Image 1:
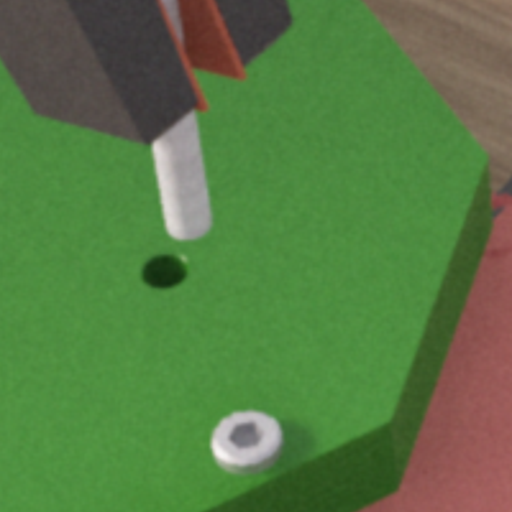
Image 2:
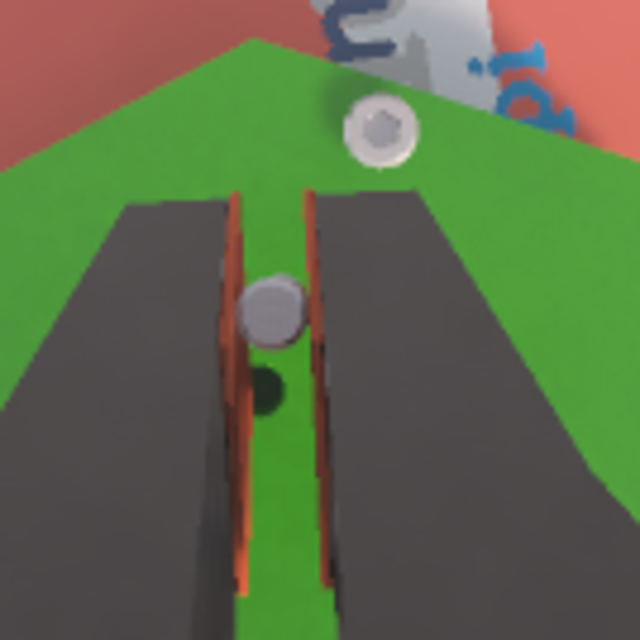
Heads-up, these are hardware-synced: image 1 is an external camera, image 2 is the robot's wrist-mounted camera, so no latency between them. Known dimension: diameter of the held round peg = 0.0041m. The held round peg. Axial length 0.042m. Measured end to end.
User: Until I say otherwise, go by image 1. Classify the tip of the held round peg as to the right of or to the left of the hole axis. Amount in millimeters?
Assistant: Right, 3 mm
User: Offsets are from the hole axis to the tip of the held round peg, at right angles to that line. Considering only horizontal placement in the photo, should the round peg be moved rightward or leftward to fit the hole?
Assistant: It should be moved leftward.
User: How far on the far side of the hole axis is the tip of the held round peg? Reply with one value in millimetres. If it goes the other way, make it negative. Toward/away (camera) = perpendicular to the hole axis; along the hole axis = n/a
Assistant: -8
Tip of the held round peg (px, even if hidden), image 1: (189, 226)
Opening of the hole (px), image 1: (165, 270)
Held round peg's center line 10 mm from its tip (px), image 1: (178, 153)
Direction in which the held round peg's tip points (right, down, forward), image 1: [-0.03, 0.72, 0.69]
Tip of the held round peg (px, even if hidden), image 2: (281, 301)
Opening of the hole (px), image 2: (258, 390)
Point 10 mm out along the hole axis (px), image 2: (255, 399)
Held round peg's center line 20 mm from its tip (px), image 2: (277, 306)
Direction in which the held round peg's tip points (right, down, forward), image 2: [0.03, -0.09, 1.00]
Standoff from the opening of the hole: 14 mm
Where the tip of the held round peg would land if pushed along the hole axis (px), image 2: (283, 298)
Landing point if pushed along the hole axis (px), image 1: (205, 322)
